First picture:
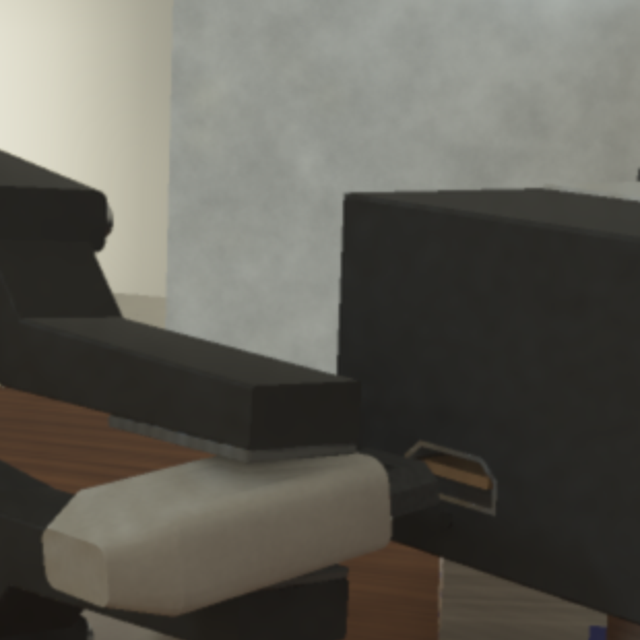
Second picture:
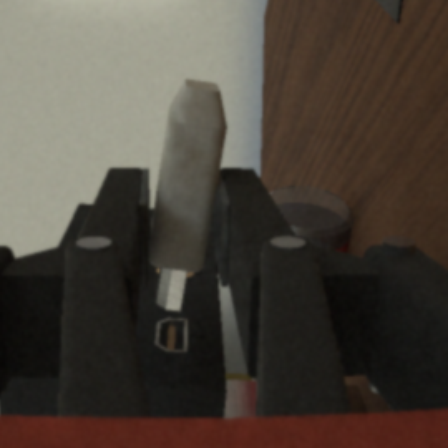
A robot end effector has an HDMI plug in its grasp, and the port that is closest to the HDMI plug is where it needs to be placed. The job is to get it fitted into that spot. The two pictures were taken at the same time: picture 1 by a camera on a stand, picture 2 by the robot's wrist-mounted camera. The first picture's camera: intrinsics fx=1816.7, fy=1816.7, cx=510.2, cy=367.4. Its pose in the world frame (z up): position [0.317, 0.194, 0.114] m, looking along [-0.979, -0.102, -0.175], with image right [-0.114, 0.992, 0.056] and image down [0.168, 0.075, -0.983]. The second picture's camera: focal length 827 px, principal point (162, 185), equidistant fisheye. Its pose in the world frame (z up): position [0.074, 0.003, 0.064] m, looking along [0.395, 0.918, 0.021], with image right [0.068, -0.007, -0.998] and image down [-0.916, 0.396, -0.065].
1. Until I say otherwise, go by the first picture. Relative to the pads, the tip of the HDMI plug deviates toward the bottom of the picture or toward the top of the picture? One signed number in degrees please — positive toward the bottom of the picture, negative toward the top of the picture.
-9

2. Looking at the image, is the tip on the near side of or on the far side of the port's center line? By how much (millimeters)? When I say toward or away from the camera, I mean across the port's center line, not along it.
0 mm

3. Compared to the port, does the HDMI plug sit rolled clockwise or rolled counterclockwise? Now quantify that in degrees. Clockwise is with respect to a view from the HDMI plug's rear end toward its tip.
2 deg counterclockwise

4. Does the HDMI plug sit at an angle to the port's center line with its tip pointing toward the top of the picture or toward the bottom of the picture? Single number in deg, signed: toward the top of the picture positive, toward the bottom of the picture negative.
5

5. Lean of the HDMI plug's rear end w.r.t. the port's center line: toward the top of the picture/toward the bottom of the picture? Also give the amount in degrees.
5 deg down

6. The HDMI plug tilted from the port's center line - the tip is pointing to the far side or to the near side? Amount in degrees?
2 deg to the near side
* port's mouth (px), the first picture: (449, 475)
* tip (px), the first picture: (398, 473)
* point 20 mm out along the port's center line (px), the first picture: (316, 498)
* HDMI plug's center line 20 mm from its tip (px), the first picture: (257, 514)
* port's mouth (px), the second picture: (171, 334)
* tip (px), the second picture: (167, 296)
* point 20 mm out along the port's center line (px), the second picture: (178, 240)
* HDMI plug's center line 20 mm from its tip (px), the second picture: (183, 200)
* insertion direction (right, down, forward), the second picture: [-0.06, 0.97, 0.25]
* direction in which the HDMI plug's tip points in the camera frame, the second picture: [-0.15, 0.96, 0.25]
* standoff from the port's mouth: 8 mm
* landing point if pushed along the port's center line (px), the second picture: (165, 333)
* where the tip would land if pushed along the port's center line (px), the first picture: (449, 464)

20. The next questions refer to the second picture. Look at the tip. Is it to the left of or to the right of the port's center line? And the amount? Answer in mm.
1 mm left

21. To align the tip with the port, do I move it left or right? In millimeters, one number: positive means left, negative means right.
-1

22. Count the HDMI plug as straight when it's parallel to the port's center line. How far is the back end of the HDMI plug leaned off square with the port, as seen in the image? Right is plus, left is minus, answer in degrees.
5°

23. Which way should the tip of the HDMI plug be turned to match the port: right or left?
Right
